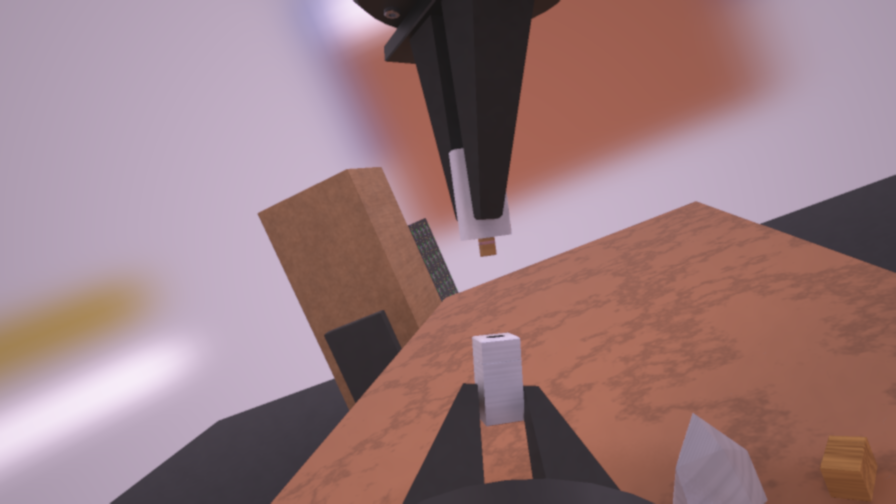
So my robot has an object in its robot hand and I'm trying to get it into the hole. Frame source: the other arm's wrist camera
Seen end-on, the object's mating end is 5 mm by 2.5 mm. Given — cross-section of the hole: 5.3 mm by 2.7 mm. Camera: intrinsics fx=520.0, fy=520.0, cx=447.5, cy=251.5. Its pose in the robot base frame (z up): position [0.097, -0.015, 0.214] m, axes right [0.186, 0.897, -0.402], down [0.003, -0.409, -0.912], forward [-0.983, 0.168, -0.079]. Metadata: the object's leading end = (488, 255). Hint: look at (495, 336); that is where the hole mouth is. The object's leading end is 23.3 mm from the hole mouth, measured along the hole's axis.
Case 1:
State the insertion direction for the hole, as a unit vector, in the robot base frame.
[0.00, -0.35, -0.94]
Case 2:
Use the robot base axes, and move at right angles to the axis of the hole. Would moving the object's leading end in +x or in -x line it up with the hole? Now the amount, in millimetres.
+x, 1.5 mm
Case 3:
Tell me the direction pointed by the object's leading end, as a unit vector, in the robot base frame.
[0.01, -0.29, -0.96]
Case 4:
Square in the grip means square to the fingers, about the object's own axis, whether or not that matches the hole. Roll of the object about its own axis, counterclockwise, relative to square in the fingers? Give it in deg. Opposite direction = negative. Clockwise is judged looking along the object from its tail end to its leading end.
-10.2
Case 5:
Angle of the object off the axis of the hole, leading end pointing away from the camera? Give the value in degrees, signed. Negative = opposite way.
0.5
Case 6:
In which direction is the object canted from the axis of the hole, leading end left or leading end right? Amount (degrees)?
Right, 3.9°
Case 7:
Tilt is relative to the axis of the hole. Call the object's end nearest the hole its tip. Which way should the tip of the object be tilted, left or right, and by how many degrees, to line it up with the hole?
Left, 3.9 degrees
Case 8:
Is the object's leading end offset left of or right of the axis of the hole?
Left
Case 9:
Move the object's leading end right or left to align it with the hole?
Right
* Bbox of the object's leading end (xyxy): [480, 254, 496, 257]
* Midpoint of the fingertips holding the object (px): (478, 220)
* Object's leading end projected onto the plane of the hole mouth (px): (493, 335)
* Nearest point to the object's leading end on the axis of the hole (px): (490, 255)
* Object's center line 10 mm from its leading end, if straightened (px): (486, 221)
